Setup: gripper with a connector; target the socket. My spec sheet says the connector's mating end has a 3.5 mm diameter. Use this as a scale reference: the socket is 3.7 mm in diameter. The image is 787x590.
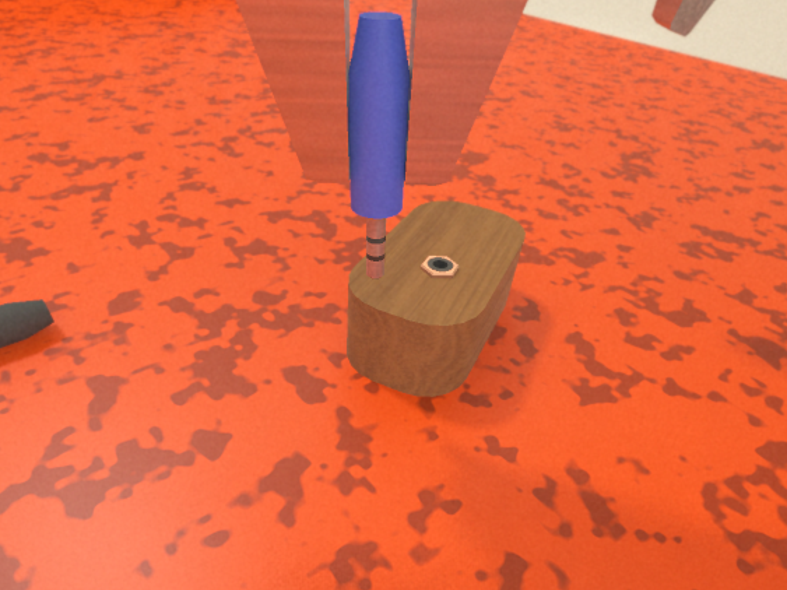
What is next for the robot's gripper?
Swing the connector's rear end 2° to the right, pivoting on its tip. Shift the connector 13.4 mm to the right and 24.3 mm further from the camera. Then guide it straight in.

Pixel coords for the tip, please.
[375, 275]

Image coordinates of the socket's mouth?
[440, 264]

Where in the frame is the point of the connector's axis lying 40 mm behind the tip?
[380, 27]

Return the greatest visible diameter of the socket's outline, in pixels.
16 px

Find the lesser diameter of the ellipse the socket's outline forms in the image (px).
8 px

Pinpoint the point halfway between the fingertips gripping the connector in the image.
[377, 177]

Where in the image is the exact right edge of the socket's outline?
[447, 265]

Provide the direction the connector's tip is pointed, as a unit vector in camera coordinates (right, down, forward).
[-0.02, 0.72, 0.69]

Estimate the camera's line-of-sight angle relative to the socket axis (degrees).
59°

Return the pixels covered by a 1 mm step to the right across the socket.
4.2

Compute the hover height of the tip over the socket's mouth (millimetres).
10.6 mm
